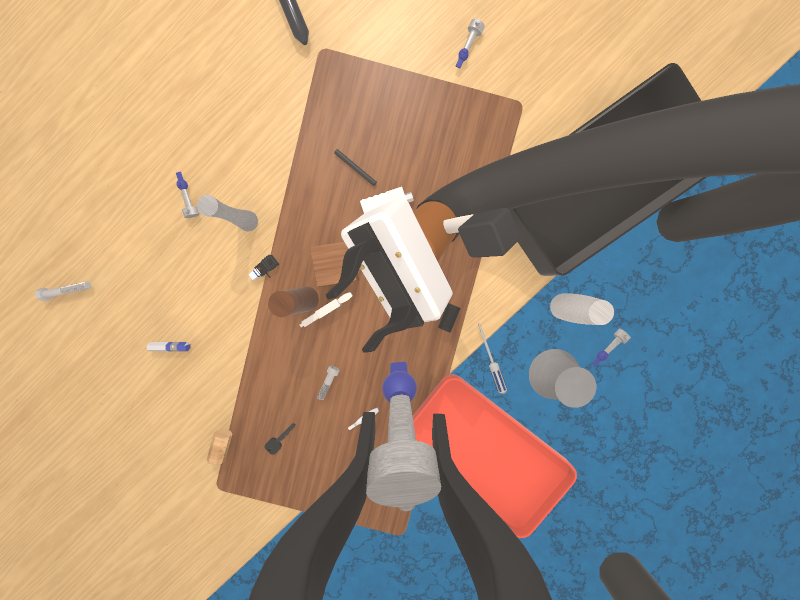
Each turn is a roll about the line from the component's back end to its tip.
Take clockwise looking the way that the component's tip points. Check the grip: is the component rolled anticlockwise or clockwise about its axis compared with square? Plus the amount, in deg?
anticlockwise, 6 degrees
